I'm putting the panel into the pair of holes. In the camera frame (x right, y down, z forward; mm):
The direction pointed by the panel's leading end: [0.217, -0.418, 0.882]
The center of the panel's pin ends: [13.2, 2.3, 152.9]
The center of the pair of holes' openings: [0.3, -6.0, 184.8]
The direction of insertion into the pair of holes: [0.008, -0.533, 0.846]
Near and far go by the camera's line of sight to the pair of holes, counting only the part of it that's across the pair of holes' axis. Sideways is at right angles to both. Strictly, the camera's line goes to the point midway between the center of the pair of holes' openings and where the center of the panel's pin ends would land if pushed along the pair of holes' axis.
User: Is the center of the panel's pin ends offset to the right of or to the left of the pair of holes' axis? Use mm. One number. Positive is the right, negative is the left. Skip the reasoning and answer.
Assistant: 13.7

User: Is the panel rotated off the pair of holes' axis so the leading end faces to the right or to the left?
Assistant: right

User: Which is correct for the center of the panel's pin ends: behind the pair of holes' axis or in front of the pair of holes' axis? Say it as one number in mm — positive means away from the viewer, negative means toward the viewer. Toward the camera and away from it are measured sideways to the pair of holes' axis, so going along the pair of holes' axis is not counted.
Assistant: -9.2

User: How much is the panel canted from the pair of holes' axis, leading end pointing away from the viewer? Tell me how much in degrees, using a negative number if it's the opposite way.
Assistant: 8
